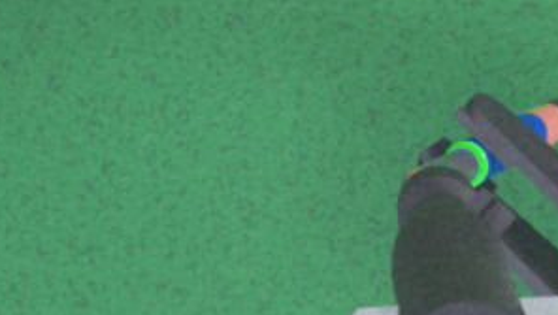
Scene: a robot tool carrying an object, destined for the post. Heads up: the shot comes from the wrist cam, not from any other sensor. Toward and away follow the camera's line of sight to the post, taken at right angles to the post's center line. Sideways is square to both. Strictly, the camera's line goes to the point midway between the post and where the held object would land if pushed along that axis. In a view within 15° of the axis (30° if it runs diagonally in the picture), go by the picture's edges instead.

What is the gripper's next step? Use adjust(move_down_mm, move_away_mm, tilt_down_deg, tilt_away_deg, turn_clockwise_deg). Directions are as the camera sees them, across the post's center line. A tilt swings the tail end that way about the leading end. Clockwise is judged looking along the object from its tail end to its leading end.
adjust(-4.0, 5.5, -11, 22, 0)
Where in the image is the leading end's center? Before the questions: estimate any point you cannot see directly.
(437, 205)
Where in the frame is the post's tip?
(415, 189)
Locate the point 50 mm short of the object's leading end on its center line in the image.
(452, 287)
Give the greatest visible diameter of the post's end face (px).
25 px
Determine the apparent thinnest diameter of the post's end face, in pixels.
22 px
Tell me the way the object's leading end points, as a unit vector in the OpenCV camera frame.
[0.00, -0.23, 0.97]
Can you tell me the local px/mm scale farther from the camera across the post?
5.4
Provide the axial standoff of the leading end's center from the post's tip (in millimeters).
6.8 mm
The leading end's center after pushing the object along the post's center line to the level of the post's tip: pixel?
(453, 196)
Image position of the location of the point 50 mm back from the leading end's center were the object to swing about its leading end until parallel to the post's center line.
(288, 286)
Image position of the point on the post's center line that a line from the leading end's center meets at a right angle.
(399, 197)
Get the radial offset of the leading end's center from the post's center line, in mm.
6.8 mm
